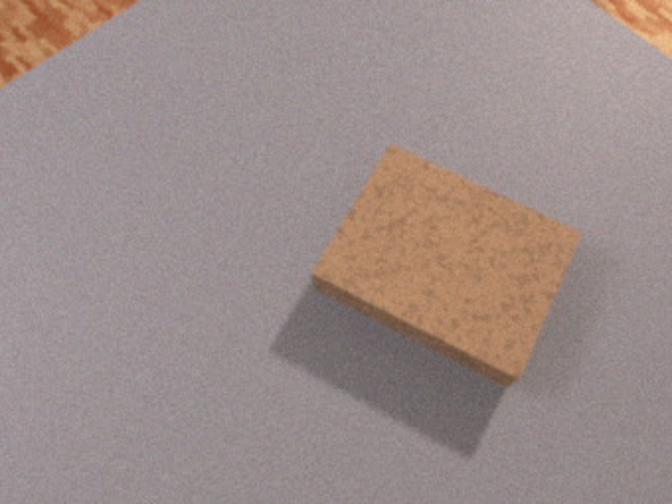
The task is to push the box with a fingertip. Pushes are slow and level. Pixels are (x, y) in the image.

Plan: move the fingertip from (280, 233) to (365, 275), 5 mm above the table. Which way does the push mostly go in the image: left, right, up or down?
right

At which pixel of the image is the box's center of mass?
(446, 260)

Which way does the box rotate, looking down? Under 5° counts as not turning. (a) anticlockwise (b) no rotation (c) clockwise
a
